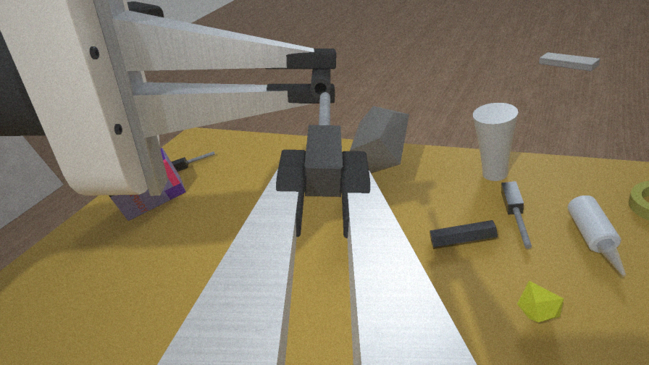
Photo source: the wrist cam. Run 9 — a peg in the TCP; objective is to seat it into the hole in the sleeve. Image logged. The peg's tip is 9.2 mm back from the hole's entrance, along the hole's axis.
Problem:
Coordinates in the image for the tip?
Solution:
(325, 97)

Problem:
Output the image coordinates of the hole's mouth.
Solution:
(320, 88)

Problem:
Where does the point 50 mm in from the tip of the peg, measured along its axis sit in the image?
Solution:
(323, 156)

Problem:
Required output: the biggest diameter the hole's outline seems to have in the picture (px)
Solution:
12 px

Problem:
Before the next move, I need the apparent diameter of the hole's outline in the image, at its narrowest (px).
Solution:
12 px

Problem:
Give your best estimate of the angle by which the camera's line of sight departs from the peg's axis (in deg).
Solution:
22°

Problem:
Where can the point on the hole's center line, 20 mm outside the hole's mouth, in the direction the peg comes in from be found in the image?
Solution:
(319, 106)

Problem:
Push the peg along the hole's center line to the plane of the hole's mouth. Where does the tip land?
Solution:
(325, 89)

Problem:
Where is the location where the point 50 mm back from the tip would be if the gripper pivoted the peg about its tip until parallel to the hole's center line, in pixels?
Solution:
(323, 156)

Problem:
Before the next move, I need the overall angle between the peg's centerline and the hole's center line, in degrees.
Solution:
0°
